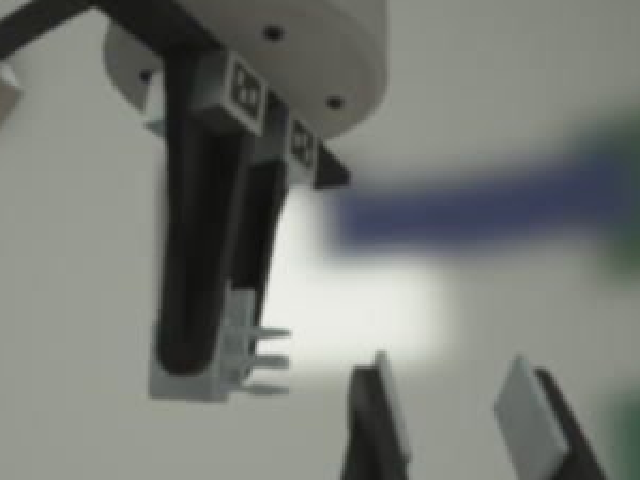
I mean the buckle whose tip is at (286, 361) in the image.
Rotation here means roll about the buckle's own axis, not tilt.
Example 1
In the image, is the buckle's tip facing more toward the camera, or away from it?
Toward
